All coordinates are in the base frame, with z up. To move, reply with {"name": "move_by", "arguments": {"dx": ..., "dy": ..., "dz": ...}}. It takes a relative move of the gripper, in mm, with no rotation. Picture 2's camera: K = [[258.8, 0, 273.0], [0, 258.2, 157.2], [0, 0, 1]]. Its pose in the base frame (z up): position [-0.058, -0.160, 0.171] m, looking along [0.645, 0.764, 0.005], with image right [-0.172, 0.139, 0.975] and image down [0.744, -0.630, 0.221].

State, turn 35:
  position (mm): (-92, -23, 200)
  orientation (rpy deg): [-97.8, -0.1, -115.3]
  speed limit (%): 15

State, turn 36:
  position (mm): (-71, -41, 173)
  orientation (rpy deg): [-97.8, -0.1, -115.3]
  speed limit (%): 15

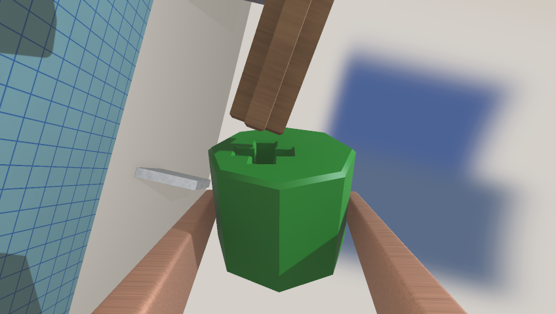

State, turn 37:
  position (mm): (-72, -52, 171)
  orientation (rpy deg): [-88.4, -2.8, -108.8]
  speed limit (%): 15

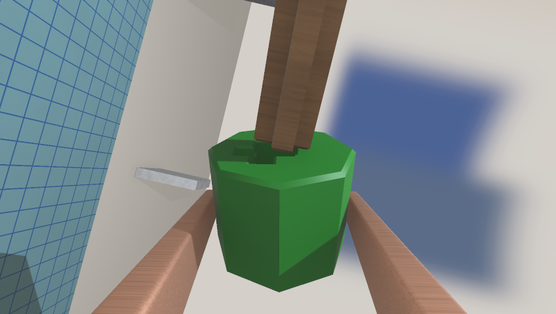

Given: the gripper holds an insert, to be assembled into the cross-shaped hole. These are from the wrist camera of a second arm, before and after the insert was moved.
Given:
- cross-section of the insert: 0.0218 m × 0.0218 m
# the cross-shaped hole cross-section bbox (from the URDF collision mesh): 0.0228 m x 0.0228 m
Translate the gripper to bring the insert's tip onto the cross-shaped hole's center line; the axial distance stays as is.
{"name": "move_by", "arguments": {"dx": 1, "dy": -1, "dz": -7}}
